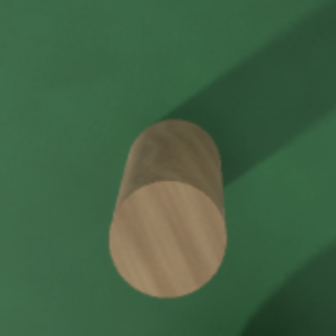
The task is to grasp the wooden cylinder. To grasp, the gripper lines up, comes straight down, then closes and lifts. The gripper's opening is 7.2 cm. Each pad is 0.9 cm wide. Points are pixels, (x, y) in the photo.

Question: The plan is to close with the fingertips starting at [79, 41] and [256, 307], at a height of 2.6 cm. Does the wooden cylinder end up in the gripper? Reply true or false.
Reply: true
